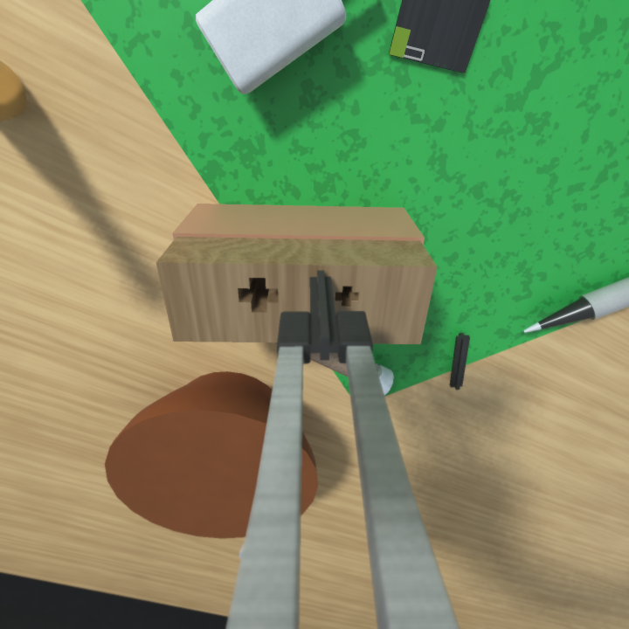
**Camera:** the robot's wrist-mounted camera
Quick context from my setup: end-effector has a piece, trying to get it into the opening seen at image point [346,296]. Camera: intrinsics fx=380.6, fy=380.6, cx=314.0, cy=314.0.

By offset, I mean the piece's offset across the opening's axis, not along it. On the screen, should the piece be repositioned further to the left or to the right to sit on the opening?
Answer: It should be repositioned further to the right.

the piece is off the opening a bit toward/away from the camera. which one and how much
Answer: toward, 9 mm

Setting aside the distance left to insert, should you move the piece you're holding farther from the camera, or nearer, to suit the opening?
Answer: Farther
